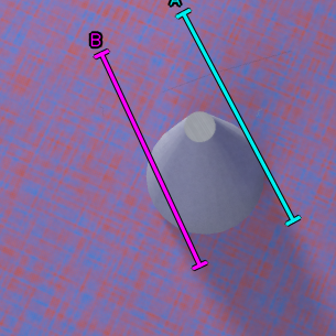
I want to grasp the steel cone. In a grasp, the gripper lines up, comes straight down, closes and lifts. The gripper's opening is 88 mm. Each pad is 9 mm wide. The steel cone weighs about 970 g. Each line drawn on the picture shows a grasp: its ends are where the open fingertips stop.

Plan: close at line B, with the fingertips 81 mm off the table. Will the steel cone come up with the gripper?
No.
